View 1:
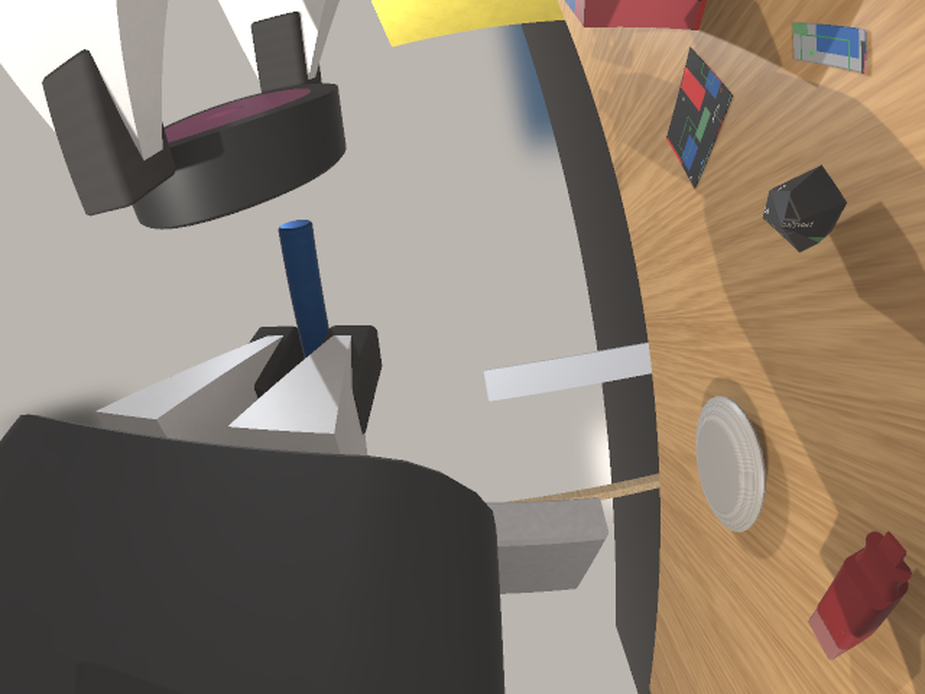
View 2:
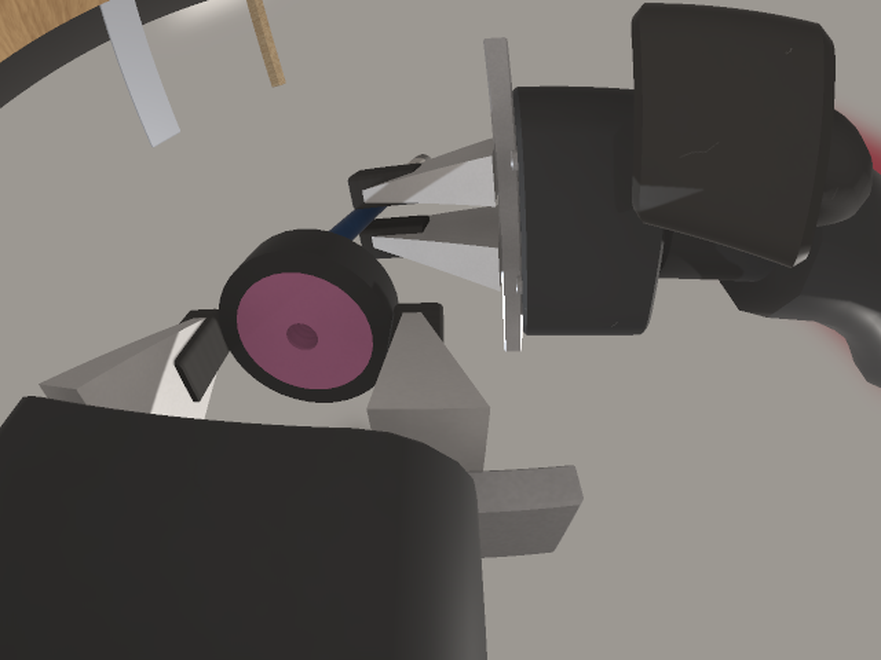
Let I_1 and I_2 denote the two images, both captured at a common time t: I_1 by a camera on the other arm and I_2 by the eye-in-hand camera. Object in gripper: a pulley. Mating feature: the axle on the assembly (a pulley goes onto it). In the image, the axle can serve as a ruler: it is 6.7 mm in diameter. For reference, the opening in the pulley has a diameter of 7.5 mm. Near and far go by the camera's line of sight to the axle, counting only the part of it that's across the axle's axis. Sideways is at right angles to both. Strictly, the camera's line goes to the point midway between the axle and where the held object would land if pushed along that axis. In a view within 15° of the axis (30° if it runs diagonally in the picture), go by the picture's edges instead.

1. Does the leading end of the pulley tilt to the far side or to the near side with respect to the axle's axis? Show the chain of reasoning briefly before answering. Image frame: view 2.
Leading end at (316, 306)
10 mm back along its center line: (305, 329)
If it were straight, that would be at (297, 329)
The difference has a component of 4.2 px to the near side
At about 2.93 px/mm, that's 4.2 / 2.93 = 1.4 mm
Its tail end leans asin(1.4 / 10) = 8° that way, so its leading end points to the far side
=> far side

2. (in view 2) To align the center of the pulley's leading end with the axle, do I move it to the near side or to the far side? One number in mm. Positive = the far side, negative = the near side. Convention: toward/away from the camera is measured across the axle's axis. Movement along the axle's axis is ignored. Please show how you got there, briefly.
View 2: leading end at (316, 306), axle at (325, 250)
View 1: leading end at (239, 175), axle at (294, 223)
Let g be the gap along the axis, d the offset away from view 2's camera, and s the offset to the right in view 2
s ≈ 8.0 mm
In view 2 it looks 11.4 mm out along the axis: 0.59 g + 0.8 d - 0.05 s = 11.4
In view 1 it looks 11.5 mm out along the axis: 0.97 g + 0.23 d - 0.06 s = 11.5
Solving: g = 10.7 mm, d = 6.8 mm
=> -6.8

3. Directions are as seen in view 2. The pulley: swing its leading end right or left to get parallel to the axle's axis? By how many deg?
right, 8°

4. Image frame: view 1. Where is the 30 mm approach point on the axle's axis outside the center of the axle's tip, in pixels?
(279, 65)

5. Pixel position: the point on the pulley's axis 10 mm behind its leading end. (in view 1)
(227, 126)

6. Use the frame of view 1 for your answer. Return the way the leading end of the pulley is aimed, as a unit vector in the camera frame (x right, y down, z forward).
[0.02, 0.71, 0.70]

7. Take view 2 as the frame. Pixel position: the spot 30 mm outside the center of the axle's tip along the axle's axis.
(263, 313)

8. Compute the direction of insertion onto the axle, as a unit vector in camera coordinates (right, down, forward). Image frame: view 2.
[0.19, -0.57, 0.80]

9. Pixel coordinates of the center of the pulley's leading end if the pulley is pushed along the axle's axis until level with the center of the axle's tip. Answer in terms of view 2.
(333, 285)

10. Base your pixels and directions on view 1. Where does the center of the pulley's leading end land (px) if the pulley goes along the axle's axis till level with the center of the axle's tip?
(248, 227)

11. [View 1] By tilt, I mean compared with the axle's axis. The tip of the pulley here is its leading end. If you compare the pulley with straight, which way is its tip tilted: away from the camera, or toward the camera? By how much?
Away from the camera, 10 degrees

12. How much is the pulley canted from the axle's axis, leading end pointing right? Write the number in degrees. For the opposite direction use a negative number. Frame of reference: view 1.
+6

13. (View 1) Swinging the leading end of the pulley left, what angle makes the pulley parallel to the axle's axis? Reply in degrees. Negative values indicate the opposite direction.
+6

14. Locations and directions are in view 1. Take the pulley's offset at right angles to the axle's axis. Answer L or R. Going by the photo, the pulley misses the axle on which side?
L

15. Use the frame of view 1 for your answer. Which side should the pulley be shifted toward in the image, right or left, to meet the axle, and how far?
Right, 9.1 mm
